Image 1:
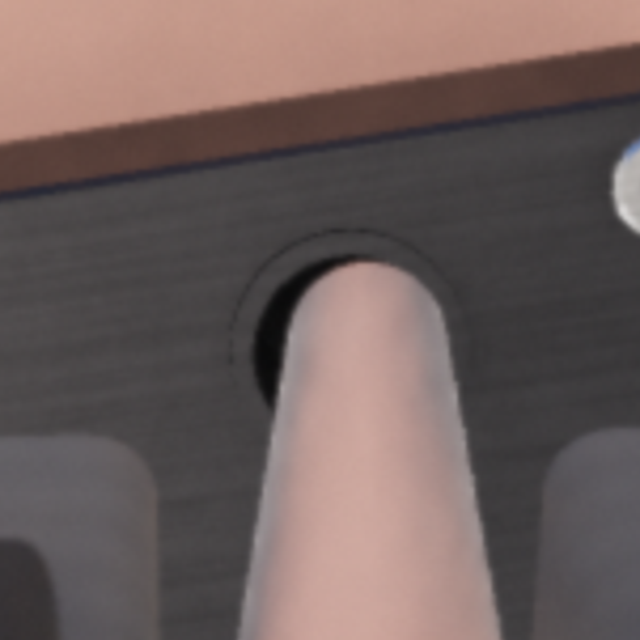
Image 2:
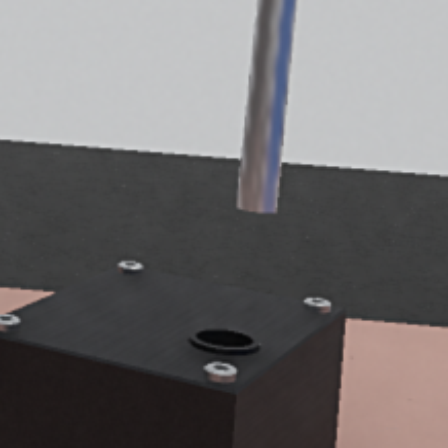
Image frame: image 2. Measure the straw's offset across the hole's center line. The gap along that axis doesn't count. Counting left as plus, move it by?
4 mm
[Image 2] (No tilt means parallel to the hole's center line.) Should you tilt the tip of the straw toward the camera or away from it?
away
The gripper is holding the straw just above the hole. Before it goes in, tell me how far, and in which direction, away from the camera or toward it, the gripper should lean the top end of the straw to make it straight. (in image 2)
2.5 degrees, toward the camera
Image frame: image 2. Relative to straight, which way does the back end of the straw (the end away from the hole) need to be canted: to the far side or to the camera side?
Camera side
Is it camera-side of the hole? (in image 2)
Yes.
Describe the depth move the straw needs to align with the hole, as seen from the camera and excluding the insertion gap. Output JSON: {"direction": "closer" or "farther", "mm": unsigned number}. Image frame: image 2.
{"direction": "farther", "mm": 2}
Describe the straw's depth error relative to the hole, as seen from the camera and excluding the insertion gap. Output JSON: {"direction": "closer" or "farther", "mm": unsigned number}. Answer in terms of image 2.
{"direction": "closer", "mm": 2}
